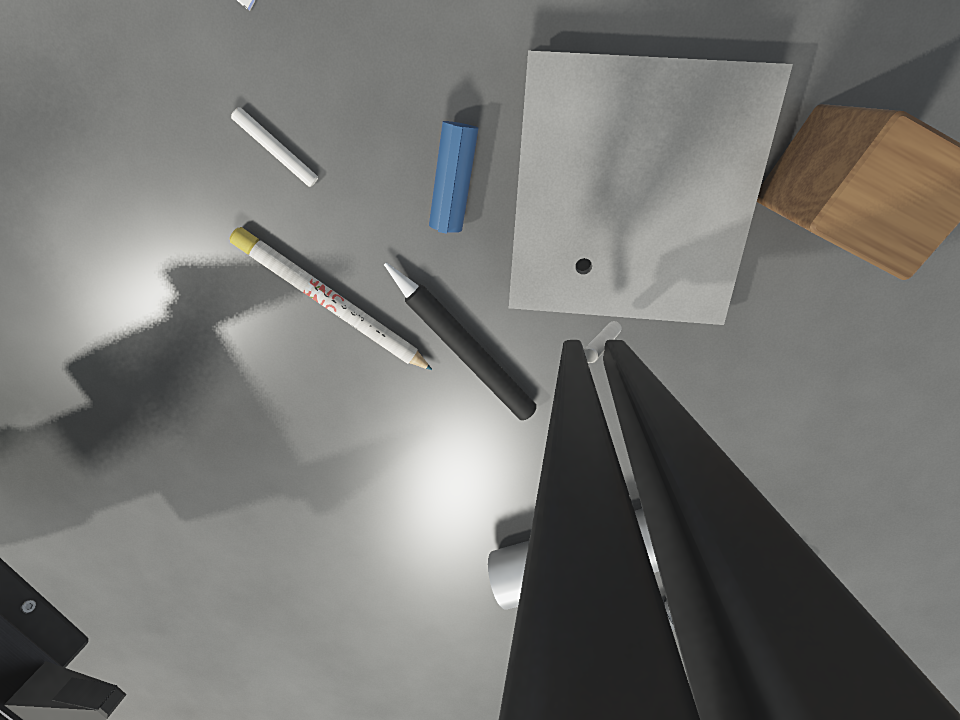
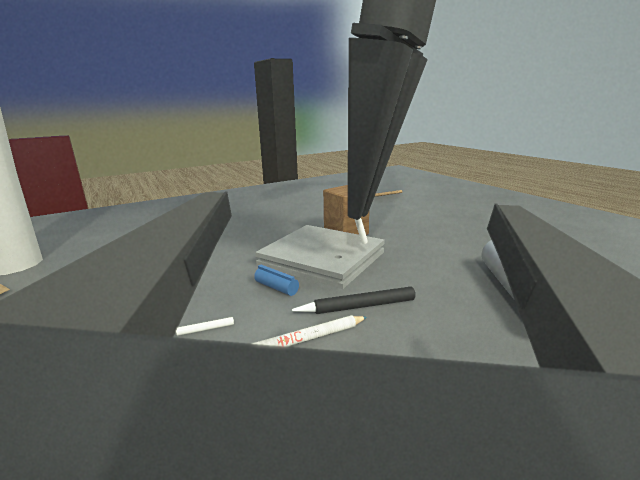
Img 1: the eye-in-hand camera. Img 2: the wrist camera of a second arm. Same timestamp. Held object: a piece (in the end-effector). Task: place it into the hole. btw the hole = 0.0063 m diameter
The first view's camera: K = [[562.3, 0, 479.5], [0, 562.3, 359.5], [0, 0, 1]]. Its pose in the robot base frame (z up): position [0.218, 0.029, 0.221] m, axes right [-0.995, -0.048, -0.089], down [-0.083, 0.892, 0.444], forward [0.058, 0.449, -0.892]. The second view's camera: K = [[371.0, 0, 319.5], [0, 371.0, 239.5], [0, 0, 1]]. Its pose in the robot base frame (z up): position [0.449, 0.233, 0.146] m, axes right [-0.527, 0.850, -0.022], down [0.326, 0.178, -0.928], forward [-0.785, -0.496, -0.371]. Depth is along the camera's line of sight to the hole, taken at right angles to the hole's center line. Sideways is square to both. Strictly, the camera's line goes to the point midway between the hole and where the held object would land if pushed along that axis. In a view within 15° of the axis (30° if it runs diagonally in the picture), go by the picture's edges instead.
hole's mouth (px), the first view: [583, 266]
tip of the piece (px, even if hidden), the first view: [614, 327]
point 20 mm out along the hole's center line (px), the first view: [588, 283]
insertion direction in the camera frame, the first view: [0.09, -0.44, 0.89]
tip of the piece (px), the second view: [364, 242]
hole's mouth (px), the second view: [338, 256]
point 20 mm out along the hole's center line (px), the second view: [338, 235]
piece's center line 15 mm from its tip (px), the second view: [360, 228]
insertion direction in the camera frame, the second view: [0.02, 0.93, 0.37]
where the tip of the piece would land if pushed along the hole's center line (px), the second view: [364, 255]
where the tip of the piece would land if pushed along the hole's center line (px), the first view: [610, 315]
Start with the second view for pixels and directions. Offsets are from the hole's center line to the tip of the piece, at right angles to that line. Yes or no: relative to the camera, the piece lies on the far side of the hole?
Yes
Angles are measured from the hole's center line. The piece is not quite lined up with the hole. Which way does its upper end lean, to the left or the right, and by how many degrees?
To the left, 14.6°
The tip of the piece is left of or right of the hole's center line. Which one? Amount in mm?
23 mm right
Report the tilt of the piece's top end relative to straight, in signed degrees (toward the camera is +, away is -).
+15.6°
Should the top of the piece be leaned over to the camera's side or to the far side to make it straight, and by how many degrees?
To the far side, 15.6 degrees.
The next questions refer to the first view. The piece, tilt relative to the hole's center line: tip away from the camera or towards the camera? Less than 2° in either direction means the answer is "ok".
away
